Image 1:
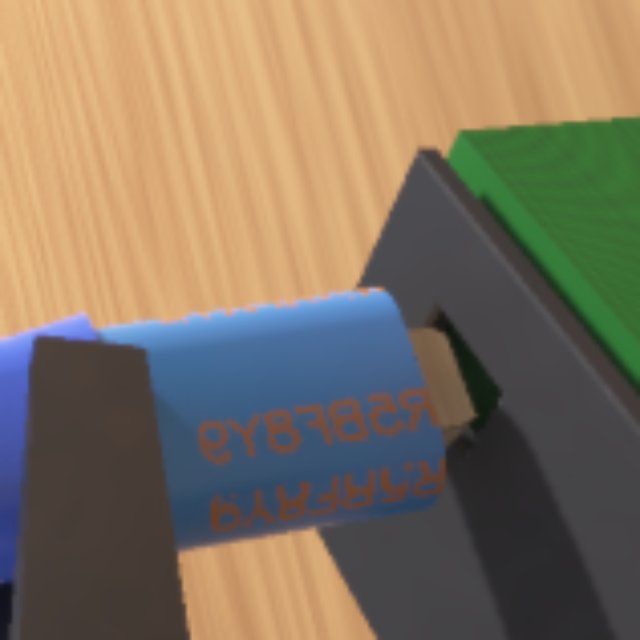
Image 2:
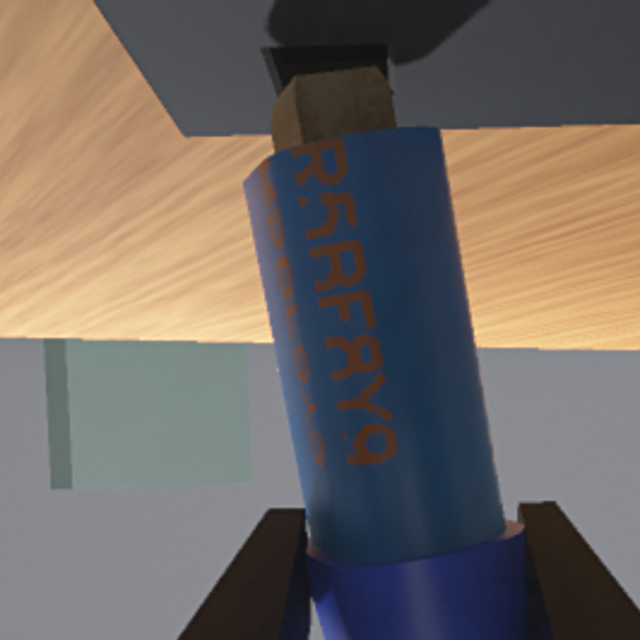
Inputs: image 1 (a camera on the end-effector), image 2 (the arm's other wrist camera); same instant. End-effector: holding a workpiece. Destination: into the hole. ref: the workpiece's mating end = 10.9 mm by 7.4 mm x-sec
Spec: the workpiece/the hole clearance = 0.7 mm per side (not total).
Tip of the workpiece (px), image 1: (449, 388)
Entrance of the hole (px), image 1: (450, 380)
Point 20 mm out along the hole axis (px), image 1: (280, 406)
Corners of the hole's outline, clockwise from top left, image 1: (437, 308), (499, 394), (463, 452), (406, 367)
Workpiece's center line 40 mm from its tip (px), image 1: (67, 450)
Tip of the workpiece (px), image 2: (323, 84)
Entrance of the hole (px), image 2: (332, 72)
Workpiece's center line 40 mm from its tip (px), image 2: (411, 579)
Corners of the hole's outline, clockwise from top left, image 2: (267, 49), (386, 45), (389, 93), (283, 96)
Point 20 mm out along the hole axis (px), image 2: (340, 327)
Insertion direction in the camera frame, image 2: [-0.03, -1.00, -0.07]
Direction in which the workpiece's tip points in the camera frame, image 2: [-0.17, -0.97, -0.18]
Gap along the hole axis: 1 mm
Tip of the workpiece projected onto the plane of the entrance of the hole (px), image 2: (322, 66)
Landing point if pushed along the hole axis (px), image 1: (460, 387)
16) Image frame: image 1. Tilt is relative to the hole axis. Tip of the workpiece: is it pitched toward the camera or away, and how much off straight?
Toward, 10°
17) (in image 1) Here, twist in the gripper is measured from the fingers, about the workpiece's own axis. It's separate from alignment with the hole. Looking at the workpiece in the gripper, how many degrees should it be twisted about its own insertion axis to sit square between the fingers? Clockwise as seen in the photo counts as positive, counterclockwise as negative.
-16°
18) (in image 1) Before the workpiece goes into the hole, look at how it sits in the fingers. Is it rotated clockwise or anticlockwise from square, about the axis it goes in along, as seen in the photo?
It's rotated clockwise from square.
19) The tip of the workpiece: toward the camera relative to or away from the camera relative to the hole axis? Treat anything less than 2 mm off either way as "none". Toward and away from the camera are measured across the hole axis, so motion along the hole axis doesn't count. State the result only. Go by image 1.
none
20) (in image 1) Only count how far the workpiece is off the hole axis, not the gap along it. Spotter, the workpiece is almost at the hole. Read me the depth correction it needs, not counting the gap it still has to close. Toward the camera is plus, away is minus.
-1 mm
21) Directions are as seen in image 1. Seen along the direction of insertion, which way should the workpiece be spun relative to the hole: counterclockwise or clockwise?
It should be spun counterclockwise.
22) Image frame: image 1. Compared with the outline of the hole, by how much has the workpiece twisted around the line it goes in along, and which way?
Clockwise, 15°.
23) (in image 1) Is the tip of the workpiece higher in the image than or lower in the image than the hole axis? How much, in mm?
Lower, 1 mm
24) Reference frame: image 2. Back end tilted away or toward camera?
away
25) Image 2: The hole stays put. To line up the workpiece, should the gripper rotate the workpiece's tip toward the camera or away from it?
Rotate the tip 6° away from the camera.
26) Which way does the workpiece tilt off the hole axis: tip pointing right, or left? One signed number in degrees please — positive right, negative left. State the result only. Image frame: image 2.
-9
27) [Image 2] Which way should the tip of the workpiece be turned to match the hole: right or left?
Right
